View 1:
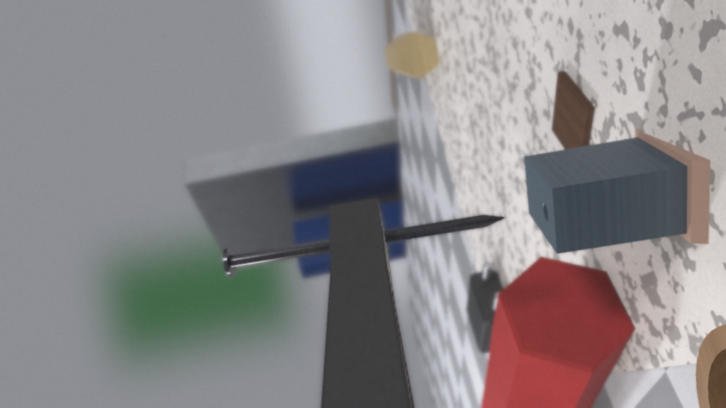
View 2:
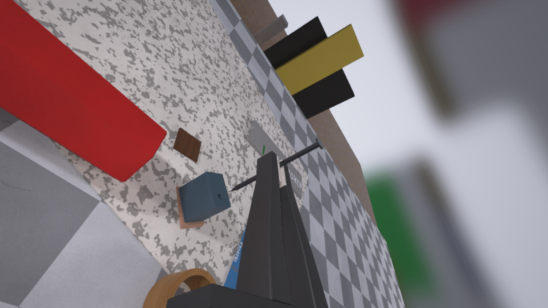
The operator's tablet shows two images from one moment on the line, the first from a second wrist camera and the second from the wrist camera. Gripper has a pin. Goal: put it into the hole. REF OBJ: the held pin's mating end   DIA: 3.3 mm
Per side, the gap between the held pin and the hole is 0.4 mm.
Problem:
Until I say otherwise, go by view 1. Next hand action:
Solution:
It's lined up and straight, so push it straight in.
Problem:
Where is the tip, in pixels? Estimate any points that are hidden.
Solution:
[504, 217]
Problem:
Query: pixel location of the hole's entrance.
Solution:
[545, 211]
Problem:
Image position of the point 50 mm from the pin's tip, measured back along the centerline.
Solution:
[299, 250]
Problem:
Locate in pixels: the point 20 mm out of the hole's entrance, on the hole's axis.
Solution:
[461, 225]
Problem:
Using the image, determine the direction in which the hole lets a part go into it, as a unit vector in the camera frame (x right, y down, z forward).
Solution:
[0.98, -0.16, -0.06]
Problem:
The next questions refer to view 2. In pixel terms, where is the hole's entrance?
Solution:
[220, 196]
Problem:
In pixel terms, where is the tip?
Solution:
[231, 190]
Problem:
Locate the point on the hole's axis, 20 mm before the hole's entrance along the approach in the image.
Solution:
[242, 184]
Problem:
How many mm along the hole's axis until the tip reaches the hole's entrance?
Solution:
9.6 mm
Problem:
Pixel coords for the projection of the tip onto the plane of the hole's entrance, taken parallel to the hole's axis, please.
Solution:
[220, 196]
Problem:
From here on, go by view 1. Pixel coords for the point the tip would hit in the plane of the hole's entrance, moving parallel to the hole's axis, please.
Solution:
[545, 210]
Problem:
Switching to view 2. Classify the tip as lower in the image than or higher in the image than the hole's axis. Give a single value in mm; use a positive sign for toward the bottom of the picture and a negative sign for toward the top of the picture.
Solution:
0.2
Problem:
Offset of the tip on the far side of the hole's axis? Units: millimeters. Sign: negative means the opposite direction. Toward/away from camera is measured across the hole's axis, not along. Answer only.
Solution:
0.2
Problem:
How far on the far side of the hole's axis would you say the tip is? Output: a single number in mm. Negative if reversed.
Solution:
0.2
